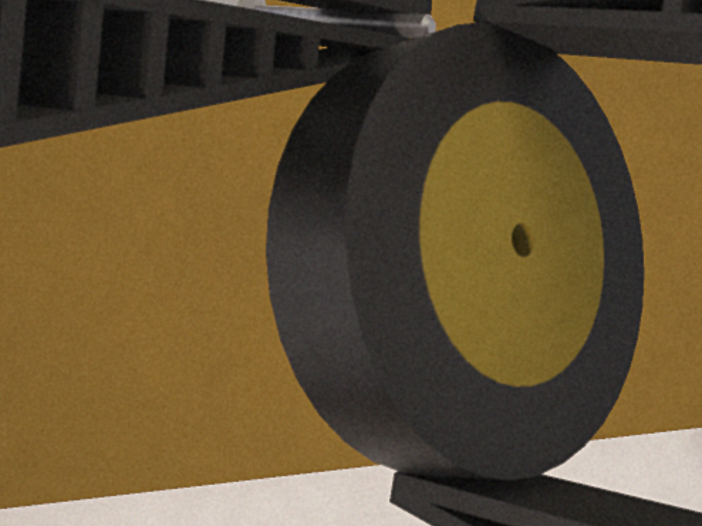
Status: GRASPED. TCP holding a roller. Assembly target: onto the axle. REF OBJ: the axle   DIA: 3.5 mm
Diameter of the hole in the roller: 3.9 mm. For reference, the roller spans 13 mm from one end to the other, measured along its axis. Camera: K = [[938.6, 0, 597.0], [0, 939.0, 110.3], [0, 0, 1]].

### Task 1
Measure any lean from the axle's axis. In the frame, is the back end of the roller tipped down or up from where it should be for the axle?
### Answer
up
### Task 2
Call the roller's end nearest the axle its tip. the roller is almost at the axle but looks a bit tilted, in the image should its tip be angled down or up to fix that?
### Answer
its tip should be angled up.
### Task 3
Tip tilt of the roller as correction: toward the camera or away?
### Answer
As correction, the tip should be tilted 15° toward the camera.
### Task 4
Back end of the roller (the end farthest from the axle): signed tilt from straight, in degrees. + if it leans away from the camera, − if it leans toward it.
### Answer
-15°
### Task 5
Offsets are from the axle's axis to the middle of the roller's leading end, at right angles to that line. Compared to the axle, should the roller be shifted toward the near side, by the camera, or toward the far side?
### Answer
Toward the far side, 12.0 mm.
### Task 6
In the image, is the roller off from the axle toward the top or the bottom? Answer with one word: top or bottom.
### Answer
bottom
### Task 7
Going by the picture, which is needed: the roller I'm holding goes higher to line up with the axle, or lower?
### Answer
higher
